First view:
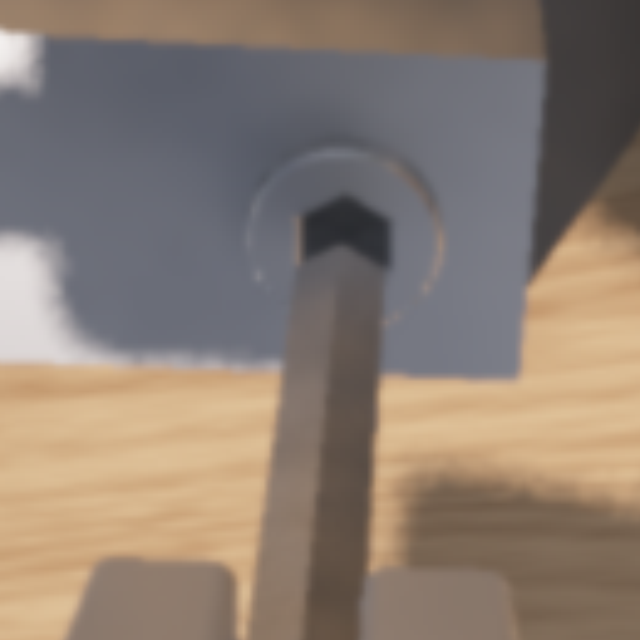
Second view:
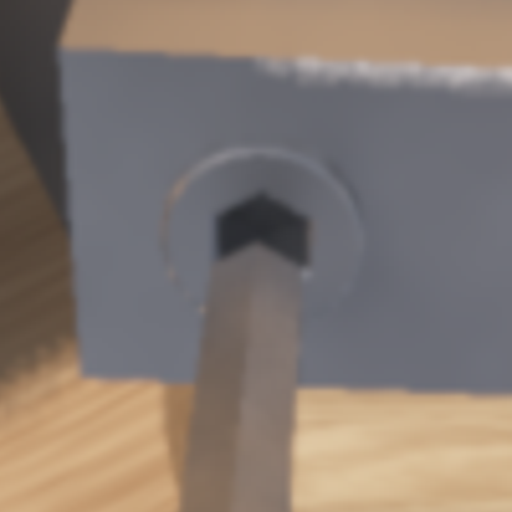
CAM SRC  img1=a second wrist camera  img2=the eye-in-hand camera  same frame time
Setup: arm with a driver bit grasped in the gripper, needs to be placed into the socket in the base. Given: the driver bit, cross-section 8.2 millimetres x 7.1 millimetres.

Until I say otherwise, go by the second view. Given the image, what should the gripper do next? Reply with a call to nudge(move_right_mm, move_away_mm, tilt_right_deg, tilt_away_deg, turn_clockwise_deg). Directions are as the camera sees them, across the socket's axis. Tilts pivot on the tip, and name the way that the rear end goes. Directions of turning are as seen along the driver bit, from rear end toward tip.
nudge(0.1, 0.1, 0, 0, 0)
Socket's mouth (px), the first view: (344, 244)
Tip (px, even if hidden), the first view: (341, 287)
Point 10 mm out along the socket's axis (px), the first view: (338, 304)
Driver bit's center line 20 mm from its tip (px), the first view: (328, 423)
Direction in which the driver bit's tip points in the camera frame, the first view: [-0.02, -0.65, 0.76]
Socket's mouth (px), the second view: (262, 244)
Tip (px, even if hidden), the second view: (257, 287)
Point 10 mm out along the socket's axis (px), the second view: (256, 306)
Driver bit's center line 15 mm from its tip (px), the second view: (247, 391)
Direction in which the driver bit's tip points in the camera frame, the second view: [-0.02, -0.65, 0.76]
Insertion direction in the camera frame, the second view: [-0.02, -0.65, 0.76]
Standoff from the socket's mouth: 7.2 mm
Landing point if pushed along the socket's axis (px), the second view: (261, 243)
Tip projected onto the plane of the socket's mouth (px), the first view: (345, 245)

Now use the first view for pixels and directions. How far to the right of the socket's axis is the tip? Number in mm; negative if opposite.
0.1

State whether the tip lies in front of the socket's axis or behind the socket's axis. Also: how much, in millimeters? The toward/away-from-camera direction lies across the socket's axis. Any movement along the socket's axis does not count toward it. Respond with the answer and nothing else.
Behind, 0.1 mm
